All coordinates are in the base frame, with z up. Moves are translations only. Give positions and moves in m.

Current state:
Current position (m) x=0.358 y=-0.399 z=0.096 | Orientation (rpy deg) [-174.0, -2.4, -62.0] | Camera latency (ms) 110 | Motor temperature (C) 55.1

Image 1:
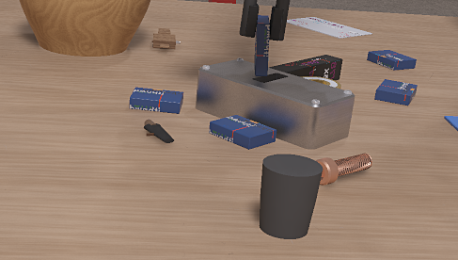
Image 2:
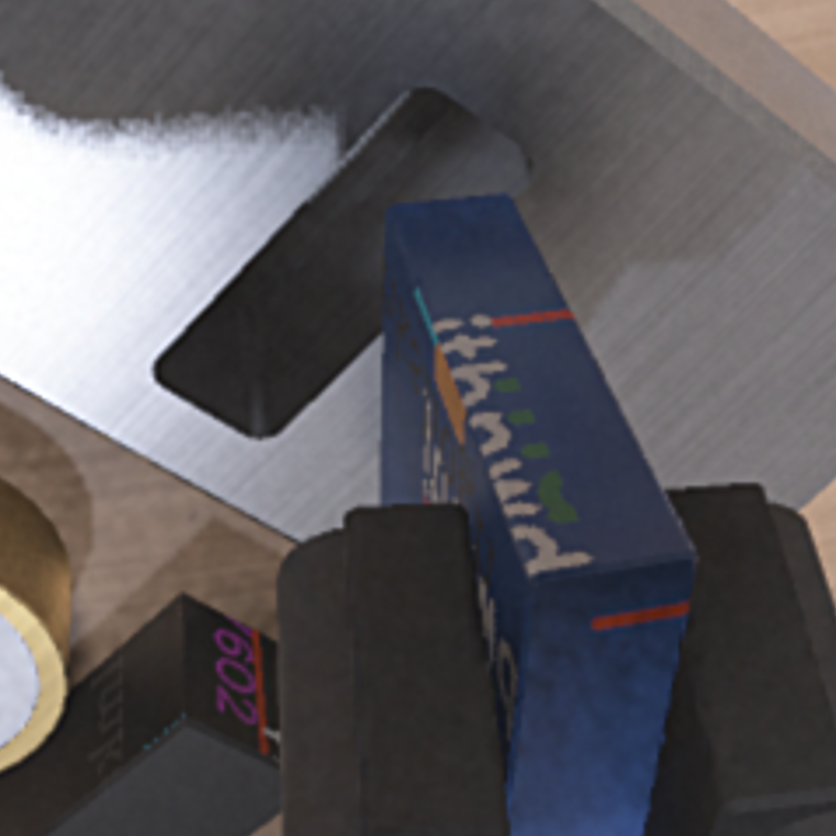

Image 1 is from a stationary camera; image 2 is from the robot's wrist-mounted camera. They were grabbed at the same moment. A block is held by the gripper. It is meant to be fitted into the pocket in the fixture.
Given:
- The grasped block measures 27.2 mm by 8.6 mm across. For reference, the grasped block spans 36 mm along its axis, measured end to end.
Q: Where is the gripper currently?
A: x=0.358 y=-0.399 z=0.096
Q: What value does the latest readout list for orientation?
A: [-174.0, -2.4, -62.0]
